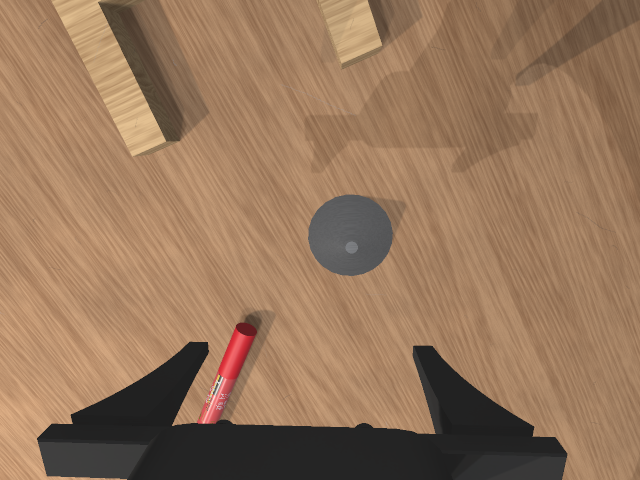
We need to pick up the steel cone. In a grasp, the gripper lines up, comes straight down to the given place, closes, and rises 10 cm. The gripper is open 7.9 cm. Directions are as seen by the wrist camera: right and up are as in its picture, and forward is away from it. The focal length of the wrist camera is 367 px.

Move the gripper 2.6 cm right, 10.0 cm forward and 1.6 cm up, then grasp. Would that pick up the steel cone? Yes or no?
No

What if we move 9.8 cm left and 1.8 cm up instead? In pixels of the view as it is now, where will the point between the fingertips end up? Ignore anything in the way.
[55, 301]

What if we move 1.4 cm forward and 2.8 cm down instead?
[309, 406]

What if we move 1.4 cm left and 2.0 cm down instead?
[272, 399]

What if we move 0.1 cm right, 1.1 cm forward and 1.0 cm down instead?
[313, 364]

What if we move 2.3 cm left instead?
[248, 348]

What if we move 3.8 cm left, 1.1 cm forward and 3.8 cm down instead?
[219, 432]

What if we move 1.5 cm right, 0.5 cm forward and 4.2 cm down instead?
[346, 450]
